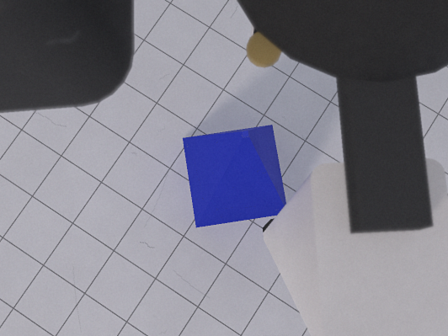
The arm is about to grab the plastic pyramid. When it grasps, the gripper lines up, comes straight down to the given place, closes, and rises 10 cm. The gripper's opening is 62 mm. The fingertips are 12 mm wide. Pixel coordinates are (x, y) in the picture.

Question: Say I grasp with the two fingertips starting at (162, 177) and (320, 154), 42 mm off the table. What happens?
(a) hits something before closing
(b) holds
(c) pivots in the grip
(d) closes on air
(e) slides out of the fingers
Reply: b
